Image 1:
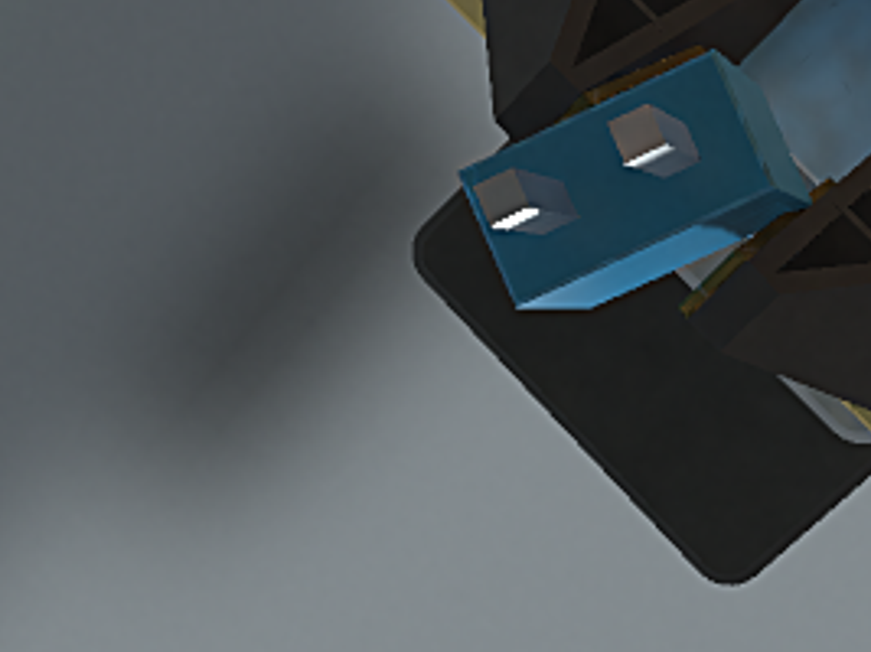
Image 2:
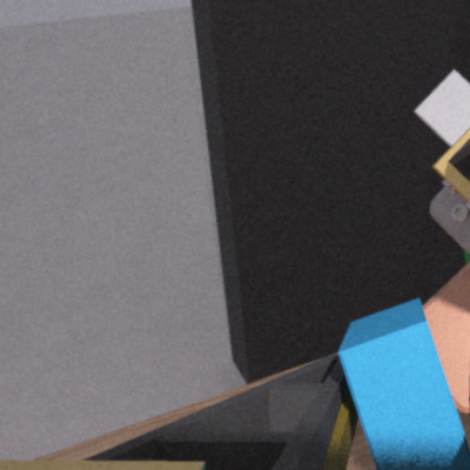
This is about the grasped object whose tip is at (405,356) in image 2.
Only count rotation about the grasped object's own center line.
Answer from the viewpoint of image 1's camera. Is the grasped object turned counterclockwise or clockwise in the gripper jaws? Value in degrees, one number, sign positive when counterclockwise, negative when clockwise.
-20
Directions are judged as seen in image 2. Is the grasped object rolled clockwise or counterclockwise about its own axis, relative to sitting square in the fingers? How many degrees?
20° counterclockwise
